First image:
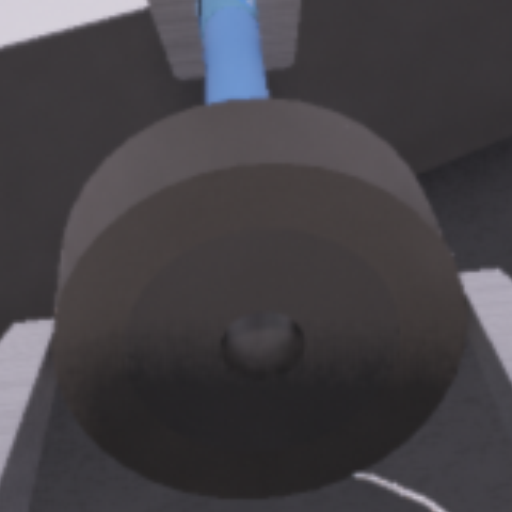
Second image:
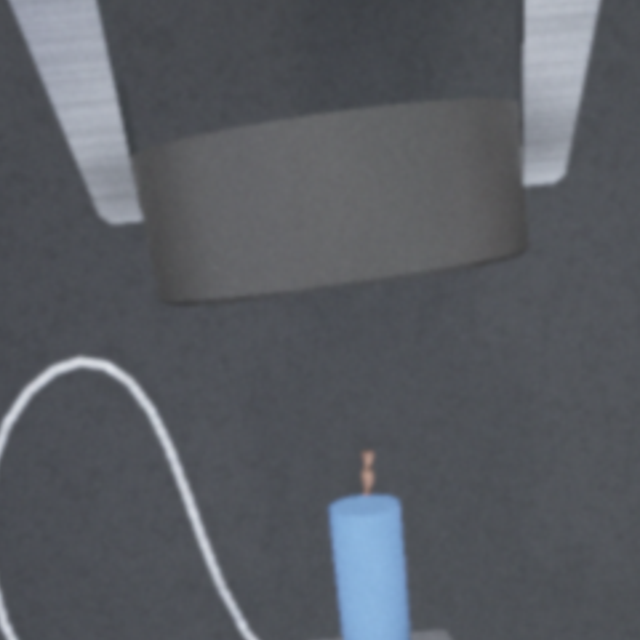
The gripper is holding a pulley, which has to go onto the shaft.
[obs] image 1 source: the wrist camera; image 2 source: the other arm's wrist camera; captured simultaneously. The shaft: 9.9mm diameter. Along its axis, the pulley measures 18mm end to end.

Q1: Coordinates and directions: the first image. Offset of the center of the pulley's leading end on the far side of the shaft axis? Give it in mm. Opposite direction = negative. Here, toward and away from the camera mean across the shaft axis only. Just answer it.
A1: 5
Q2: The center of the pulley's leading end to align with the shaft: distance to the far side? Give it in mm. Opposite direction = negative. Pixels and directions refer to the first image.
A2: -5
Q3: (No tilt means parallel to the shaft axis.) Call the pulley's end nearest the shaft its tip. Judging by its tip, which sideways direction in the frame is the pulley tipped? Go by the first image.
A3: Left
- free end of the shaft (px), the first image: (238, 126)
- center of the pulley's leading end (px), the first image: (250, 265)
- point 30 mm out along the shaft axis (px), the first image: (246, 228)
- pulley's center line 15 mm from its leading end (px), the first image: (260, 332)
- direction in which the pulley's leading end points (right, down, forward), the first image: [-0.10, -0.50, 0.86]
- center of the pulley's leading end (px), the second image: (344, 277)
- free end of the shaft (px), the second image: (364, 505)
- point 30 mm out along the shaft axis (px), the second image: (343, 286)
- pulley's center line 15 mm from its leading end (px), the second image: (327, 157)
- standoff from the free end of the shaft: 31 mm
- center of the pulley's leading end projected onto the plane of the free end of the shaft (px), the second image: (364, 494)
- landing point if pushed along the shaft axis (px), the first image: (242, 156)
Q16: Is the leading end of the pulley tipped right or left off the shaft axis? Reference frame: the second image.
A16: right
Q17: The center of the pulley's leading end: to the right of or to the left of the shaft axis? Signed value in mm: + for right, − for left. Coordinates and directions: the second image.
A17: 0
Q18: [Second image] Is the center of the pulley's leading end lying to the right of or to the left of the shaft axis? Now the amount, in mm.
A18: 0 mm
